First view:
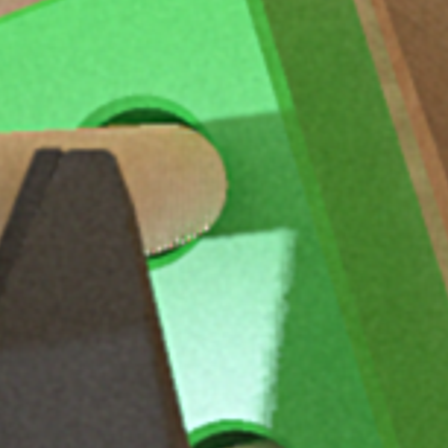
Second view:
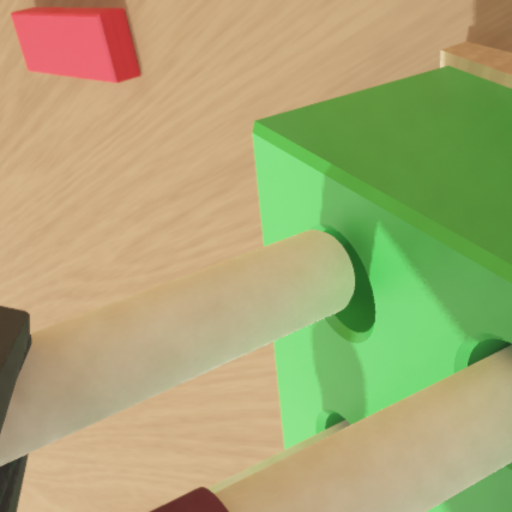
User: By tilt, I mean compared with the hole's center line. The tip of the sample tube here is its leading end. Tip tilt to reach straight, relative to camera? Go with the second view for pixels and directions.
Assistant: 9° toward the camera.
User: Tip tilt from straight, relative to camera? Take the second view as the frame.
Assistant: 9° away from the camera.
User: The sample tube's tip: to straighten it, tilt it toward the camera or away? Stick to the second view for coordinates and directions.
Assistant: Toward, by 9°.
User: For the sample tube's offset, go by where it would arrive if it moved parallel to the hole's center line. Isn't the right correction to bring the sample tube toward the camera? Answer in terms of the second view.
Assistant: No
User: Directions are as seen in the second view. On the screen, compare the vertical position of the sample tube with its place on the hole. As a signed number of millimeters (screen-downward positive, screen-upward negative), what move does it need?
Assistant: +2.3 mm
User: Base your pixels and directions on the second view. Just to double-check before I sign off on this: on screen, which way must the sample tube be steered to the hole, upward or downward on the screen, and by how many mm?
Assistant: Downward, 2.3 mm
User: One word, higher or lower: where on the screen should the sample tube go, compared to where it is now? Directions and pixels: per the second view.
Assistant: lower
